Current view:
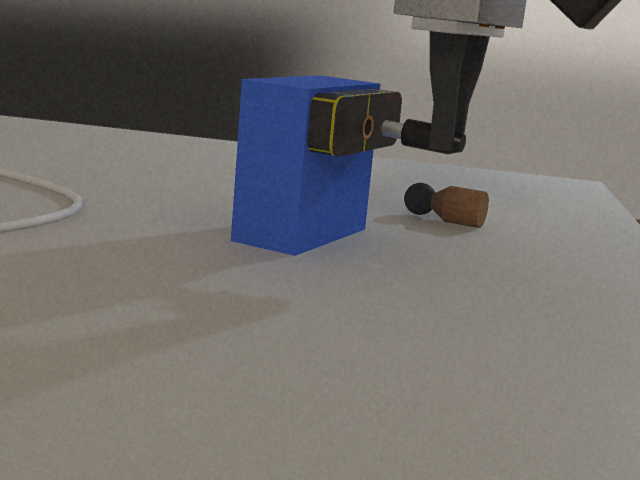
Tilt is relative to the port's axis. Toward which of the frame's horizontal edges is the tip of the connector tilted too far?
Toward the top edge
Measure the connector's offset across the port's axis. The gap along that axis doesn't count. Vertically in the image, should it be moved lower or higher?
Lower
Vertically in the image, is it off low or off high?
High
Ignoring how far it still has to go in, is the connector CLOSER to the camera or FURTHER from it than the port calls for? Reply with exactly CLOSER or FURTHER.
FURTHER
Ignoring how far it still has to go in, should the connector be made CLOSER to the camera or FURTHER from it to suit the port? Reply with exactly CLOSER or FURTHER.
CLOSER
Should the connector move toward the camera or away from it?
toward
